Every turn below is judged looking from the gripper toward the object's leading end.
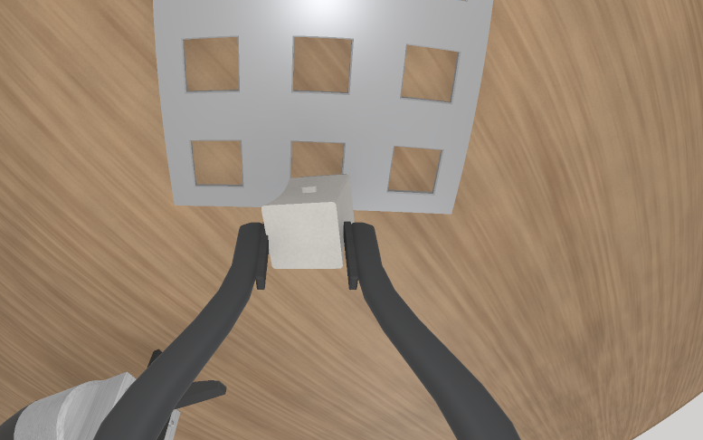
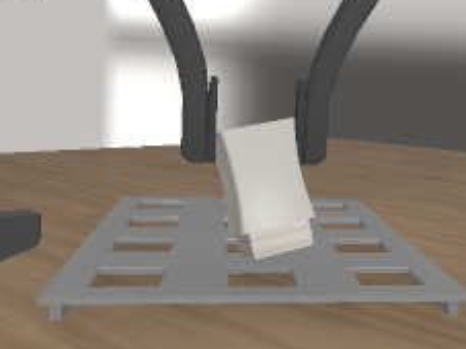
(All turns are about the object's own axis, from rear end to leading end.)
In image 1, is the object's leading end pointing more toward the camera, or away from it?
away

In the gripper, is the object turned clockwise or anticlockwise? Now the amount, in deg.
anticlockwise, 8 deg
